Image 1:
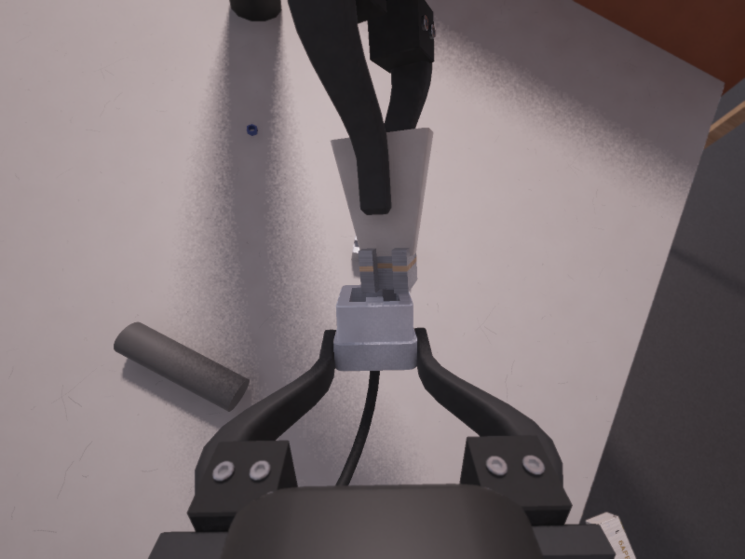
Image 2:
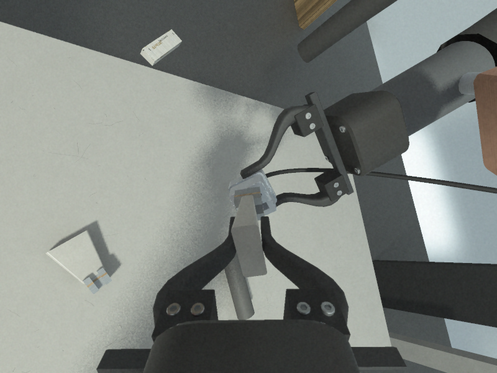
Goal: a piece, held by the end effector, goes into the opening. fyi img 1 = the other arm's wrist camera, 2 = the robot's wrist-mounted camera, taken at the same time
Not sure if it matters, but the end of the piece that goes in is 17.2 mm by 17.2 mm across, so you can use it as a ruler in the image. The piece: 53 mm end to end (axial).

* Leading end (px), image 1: (390, 287)
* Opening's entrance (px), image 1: (374, 293)
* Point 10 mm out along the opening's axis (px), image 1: (373, 268)
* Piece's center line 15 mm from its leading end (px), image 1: (388, 247)
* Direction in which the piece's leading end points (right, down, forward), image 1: [0.07, 0.97, 0.24]
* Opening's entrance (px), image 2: (253, 203)
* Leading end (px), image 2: (249, 198)
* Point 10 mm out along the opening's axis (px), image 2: (253, 210)
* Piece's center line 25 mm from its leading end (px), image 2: (249, 219)
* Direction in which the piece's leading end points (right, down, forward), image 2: [0.00, -0.46, 0.89]
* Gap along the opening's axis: 2.7 mm
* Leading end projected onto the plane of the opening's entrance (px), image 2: (249, 196)
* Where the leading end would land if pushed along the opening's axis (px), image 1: (390, 293)
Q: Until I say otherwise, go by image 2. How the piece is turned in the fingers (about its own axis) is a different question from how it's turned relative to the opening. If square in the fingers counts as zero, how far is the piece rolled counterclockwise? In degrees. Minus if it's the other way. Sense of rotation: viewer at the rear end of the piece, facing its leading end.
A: 10
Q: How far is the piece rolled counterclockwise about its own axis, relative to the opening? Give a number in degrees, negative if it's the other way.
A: -18
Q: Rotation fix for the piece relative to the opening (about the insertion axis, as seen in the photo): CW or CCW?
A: CCW
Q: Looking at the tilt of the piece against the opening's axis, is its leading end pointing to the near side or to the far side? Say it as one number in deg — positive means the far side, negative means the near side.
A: -3
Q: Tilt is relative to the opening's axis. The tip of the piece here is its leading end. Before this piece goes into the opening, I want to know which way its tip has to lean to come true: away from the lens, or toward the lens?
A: Away from the lens
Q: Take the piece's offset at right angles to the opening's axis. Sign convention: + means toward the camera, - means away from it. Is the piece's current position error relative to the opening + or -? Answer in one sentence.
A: The error is +.
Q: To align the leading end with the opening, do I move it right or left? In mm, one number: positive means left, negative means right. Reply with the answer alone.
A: -2.5
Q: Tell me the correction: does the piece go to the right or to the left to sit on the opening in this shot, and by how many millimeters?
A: To the right, 2.5 millimeters
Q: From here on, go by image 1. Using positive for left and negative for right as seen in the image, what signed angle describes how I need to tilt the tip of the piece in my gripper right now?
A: 3°
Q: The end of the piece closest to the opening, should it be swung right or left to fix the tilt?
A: It should be swung left.
